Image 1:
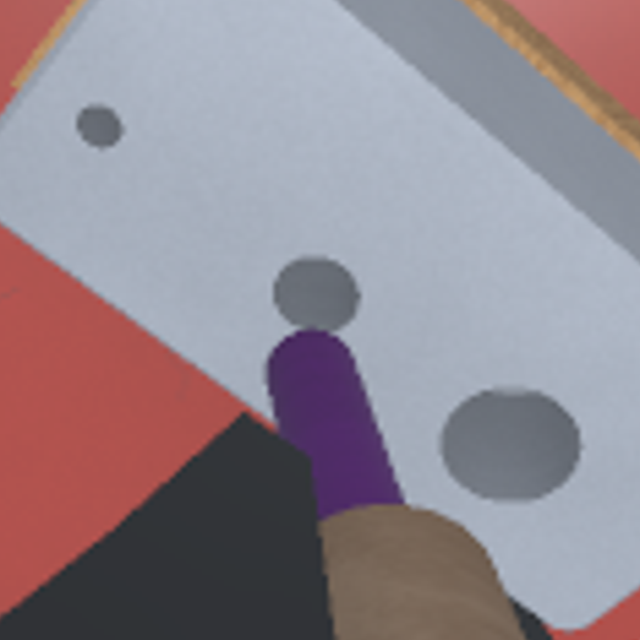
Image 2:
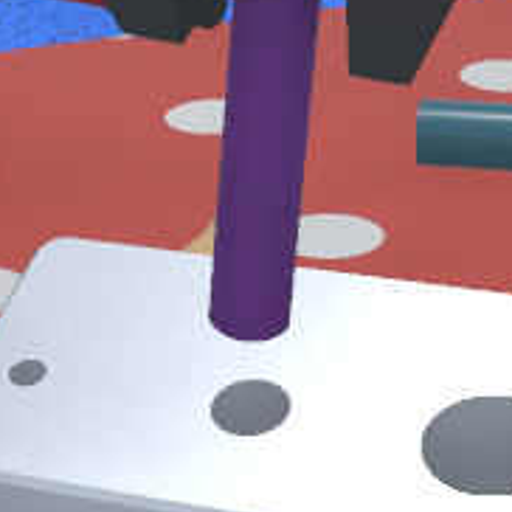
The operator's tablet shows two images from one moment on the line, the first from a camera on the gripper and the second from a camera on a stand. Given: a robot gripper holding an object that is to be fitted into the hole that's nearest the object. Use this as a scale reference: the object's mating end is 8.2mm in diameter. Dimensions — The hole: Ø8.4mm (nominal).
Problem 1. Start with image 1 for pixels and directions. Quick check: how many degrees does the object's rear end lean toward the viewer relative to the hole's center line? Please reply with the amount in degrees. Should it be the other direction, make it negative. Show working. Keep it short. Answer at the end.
Tip at [309, 368]
30 mm back along its center line: [357, 536]
If it were straight, that would be at [257, 576]
The difference has a component of 53.4 px toward the viewer
At about 10.58 px/mm, that's 53.4 / 10.58 = 5.0 mm
Its rear end leans asin(5.0 / 30) = 10° that way, so its tip points away from the viewer
So: 10
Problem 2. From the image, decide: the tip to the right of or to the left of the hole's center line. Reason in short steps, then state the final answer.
Tip at [309, 368], hole at [316, 295]
Gap along the axis ≈ 12.0 mm
Pushed straight in, it lands at [325, 304]
Its miss has a component of 11.2 px to the right
Scale that way ≈ 10.45 px/mm
Offset = 11.2 / 10.45 = 1.1 mm
So: right
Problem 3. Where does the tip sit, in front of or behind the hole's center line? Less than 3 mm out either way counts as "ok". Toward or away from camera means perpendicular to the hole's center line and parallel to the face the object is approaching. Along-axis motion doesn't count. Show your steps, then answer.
Image 1: tip at [309, 368], hole at [316, 295]
Image 2: tip at [248, 324], hole at [250, 407]
Let g be the gap along the axis, d the offset away from image 1's camera, and s the offset to the right in image 1
s ≈ 1.1 mm
In image 1 it looks 6.5 mm out along the axis: 0.49 g + 0.87 d - 0.01 s = 6.5
In image 2 it looks 8.2 mm out along the axis: 0.72 g - 0.69 d + 0.03 s = 8.2
Solving: g = 12.0 mm, d = 0.7 mm
So: ok
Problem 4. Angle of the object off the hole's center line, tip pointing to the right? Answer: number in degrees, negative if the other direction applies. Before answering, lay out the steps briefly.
Tip at [309, 368]
30 mm back along its center line: [357, 536]
If it were straight, that would be at [257, 576]
The difference has a component of 86.1 px to the right
At about 13.68 px/mm, that's 86.1 / 13.68 = 6.3 mm
Its rear end leans asin(6.3 / 30) = 12° that way, so its tip points to the left
So: -12
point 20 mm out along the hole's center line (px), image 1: [287, 406]
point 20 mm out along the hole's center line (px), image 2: [227, 261]
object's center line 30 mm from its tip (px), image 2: [272, 50]
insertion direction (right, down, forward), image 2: [0.16, 0.77, 0.61]
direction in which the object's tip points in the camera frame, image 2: [-0.04, 0.89, 0.46]
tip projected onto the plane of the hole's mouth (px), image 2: [261, 410]
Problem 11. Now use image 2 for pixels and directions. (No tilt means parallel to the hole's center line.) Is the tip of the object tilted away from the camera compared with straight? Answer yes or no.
no
